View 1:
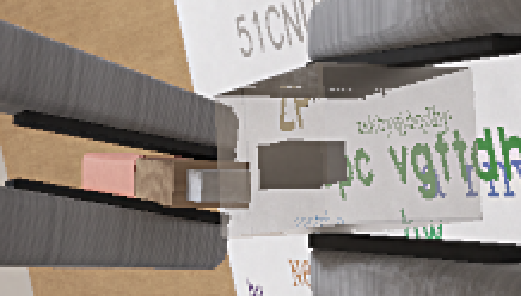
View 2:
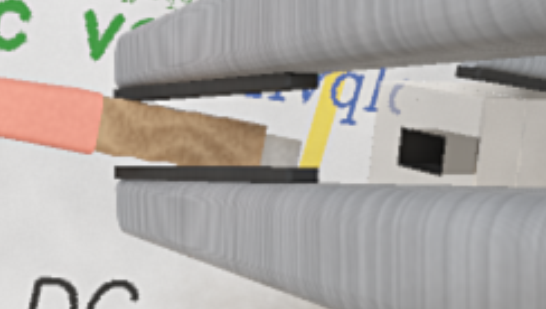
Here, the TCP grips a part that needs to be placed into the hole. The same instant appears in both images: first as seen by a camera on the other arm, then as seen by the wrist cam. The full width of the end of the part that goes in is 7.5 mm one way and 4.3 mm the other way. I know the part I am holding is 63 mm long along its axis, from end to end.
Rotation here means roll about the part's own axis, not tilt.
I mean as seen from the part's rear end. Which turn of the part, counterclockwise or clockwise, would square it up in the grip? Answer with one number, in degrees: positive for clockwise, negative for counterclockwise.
-7
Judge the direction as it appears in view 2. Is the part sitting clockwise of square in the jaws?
Yes
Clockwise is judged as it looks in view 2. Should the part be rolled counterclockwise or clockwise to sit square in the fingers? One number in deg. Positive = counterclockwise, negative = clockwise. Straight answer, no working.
7
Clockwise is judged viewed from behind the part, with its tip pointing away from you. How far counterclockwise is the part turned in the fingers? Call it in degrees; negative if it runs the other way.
-7
